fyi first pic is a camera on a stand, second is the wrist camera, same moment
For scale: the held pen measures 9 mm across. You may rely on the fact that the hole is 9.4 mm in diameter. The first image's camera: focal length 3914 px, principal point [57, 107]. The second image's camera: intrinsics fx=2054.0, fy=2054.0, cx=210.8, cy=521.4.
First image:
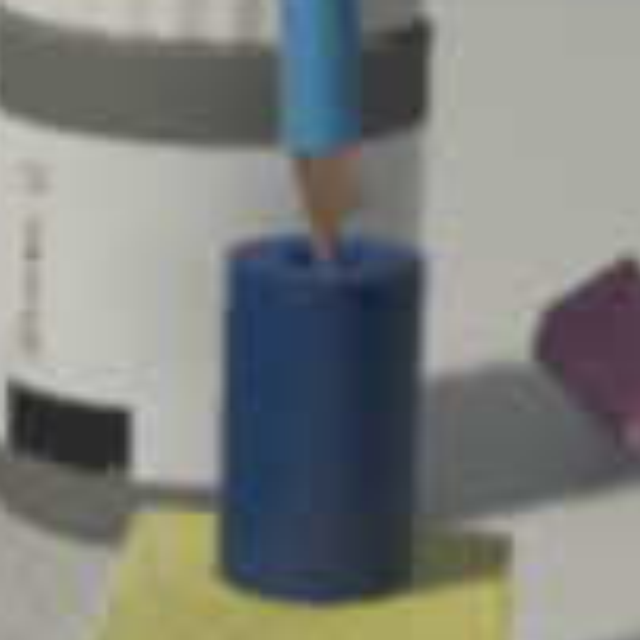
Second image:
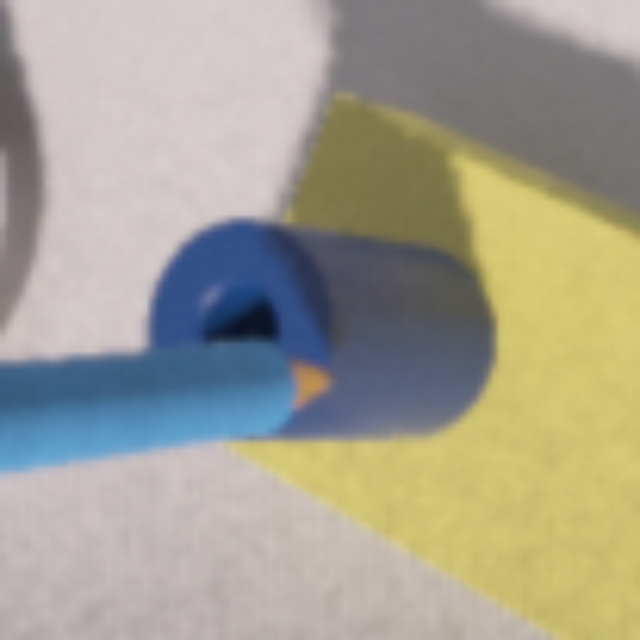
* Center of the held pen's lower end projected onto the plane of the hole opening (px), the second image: [342, 378]
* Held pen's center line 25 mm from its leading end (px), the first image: [319, 50]
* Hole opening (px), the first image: [326, 257]
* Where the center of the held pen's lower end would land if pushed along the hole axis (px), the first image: [325, 285]
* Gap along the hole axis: 2 mm
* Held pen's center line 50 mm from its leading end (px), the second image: [25, 415]
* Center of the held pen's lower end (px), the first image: [326, 268]

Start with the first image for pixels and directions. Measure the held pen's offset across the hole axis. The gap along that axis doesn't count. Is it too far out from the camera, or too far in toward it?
Too far in toward the camera, 14 mm.

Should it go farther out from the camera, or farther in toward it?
Farther out from the camera, 14 mm.
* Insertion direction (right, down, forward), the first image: [-0.03, 0.98, 0.19]
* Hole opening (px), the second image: [237, 329]
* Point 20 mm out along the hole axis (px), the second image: [125, 321]

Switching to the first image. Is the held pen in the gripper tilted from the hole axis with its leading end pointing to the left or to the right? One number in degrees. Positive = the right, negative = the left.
4.1

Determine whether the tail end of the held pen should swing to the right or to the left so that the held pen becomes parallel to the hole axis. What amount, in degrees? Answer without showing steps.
Right, 4.1°
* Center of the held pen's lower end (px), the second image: [333, 378]

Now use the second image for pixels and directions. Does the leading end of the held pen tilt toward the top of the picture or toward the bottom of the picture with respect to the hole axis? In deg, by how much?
Up, 4.5°

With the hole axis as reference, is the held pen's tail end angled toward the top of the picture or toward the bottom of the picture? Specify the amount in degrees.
Down, 4.5°
